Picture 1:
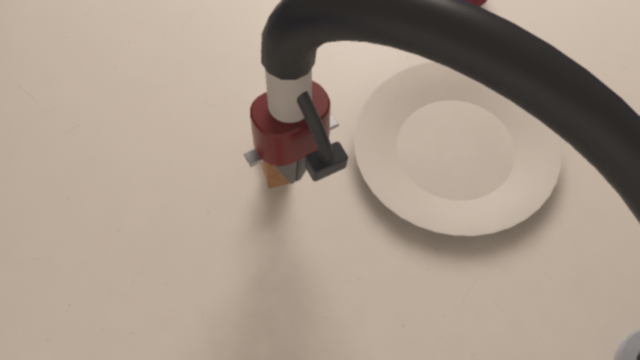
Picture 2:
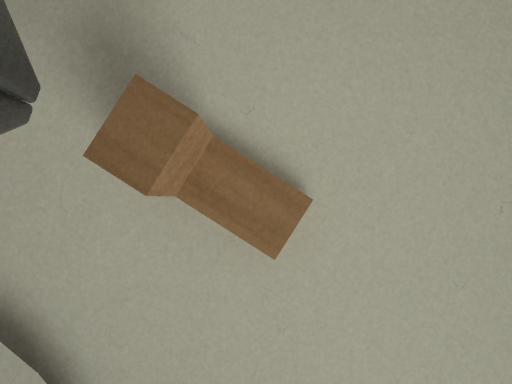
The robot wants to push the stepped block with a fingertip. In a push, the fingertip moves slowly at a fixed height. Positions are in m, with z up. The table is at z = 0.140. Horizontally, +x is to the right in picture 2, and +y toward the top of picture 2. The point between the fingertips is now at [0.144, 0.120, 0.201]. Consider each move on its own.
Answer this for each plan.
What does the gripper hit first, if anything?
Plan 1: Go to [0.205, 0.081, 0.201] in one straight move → The stepped block
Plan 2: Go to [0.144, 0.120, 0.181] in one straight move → Nothing
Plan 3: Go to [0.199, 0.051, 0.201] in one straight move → The stepped block
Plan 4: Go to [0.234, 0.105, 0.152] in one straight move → The stepped block
